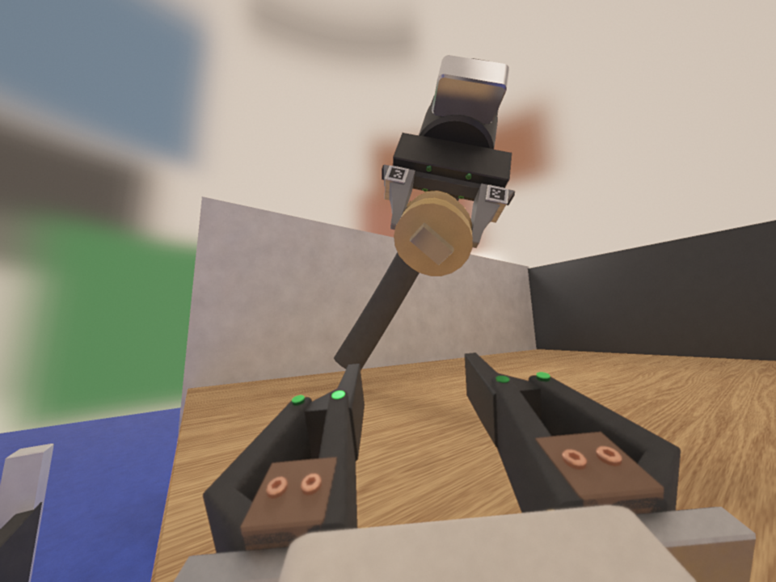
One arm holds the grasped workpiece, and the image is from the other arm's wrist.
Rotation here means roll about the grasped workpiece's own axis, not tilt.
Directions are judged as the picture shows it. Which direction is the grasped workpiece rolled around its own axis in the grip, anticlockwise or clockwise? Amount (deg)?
29° clockwise
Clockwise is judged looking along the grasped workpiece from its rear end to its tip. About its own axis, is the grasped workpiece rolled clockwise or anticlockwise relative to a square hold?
anticlockwise
